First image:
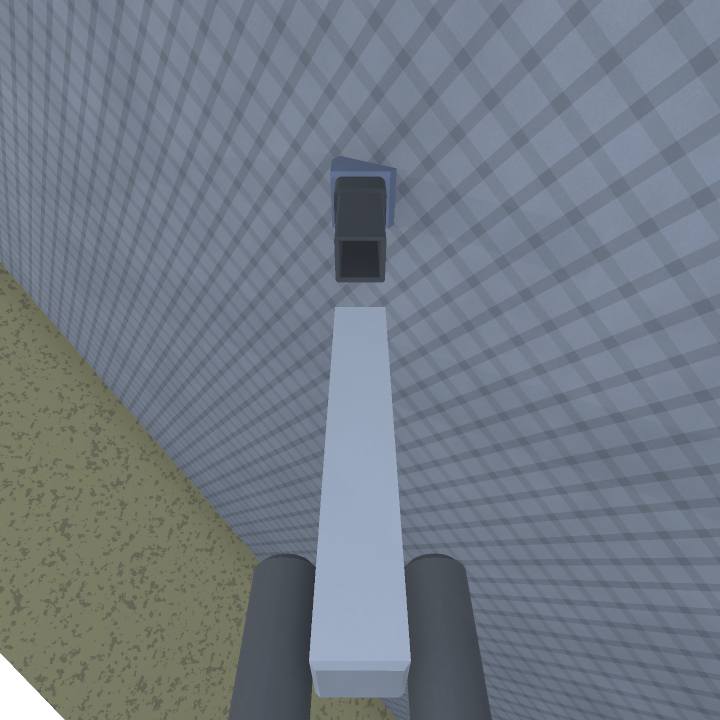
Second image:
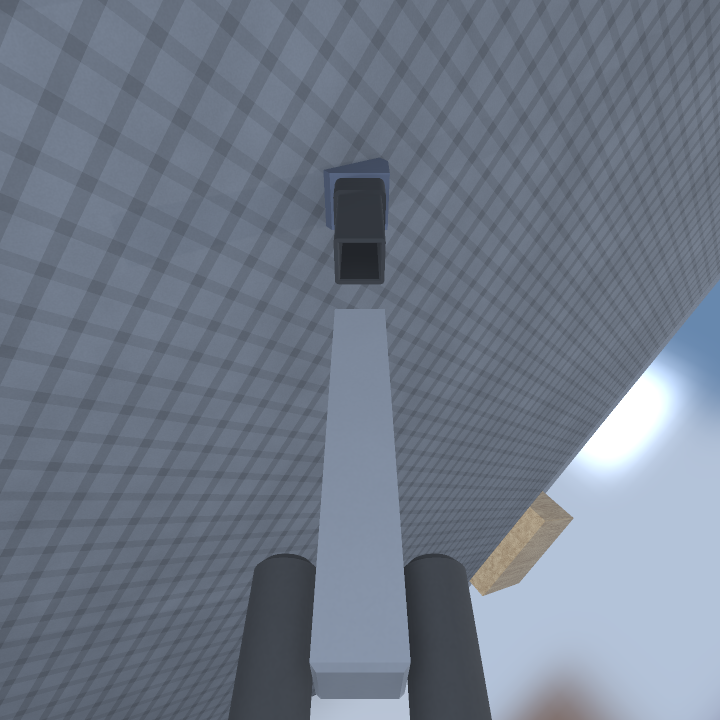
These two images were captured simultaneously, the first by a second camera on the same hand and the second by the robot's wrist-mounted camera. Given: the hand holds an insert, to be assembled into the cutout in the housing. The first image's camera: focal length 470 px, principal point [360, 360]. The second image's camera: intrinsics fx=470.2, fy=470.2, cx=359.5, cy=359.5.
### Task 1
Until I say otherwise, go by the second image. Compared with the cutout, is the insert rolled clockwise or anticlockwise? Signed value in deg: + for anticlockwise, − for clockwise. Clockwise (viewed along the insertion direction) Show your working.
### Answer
Across its tip, its midline runs from [338, 327] to [380, 327]
Matched to the cutout, that would run from [338, 327] to [380, 327]
So it's rolled about 0°
=> 0
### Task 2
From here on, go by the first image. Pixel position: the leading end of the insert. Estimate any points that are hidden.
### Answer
[360, 325]
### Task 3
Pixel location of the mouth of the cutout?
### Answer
[360, 260]
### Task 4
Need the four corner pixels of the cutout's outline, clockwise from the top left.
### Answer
[339, 241], [381, 241], [379, 278], [340, 278]
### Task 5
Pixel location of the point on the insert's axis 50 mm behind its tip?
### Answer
[360, 451]
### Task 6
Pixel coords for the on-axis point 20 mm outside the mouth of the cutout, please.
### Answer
[360, 288]
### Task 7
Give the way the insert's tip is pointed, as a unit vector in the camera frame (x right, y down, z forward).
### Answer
[0.00, -0.64, 0.76]
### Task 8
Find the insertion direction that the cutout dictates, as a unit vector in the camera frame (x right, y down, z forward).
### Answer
[0.00, -0.64, 0.76]
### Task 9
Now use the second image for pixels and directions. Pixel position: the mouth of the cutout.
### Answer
[359, 262]
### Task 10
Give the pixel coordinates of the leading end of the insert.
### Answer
[359, 327]
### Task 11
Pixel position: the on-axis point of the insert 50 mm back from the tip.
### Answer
[359, 453]
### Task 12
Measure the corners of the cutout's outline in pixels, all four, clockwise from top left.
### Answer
[338, 243], [380, 243], [379, 279], [340, 279]
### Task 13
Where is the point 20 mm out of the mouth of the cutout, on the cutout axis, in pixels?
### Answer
[359, 289]
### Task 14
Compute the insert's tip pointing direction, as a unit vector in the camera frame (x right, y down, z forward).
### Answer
[0.00, -0.64, 0.76]
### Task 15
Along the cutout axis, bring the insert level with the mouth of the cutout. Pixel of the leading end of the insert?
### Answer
[359, 262]
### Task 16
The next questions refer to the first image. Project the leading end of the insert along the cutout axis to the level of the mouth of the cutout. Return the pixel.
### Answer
[360, 260]
